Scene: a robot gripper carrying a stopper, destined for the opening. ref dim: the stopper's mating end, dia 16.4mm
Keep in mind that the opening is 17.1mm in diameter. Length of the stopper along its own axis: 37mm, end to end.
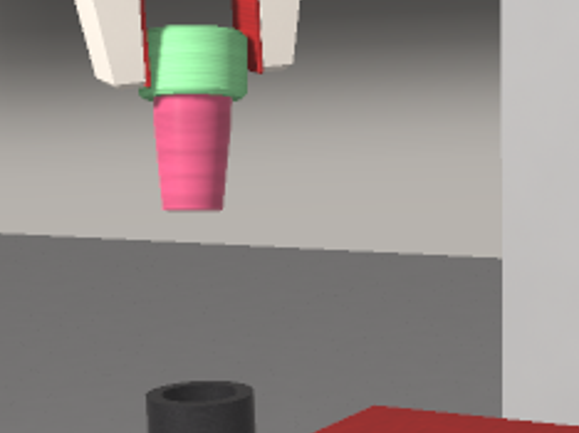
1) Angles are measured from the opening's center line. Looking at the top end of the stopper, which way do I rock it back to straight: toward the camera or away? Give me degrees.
Toward the camera, 10°

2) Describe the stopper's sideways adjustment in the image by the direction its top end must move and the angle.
Left, 3°
